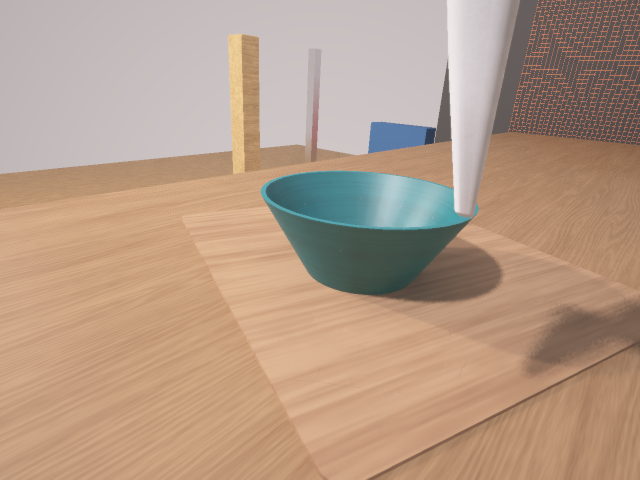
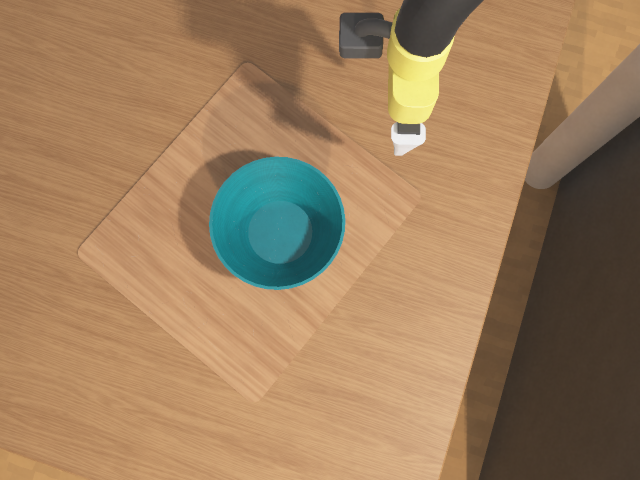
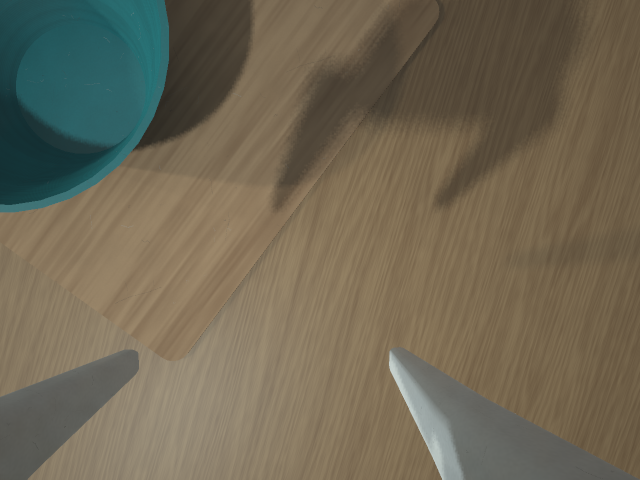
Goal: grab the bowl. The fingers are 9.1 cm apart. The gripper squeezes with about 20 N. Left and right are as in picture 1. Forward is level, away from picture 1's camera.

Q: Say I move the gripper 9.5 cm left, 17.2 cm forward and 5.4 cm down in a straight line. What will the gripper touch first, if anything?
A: The bowl
